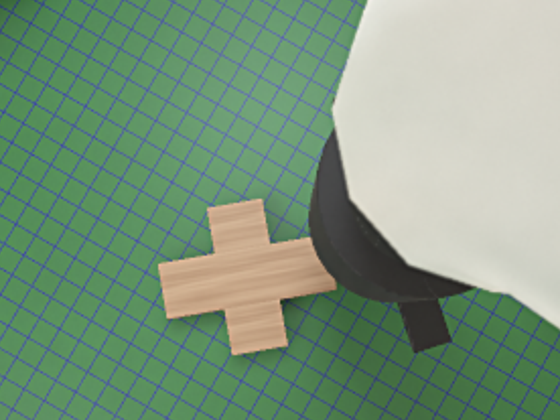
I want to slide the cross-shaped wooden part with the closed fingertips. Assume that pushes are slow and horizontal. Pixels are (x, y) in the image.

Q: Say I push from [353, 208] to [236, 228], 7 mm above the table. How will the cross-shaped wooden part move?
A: It slides, and turns counterclockwise by about 20° (seen from above).
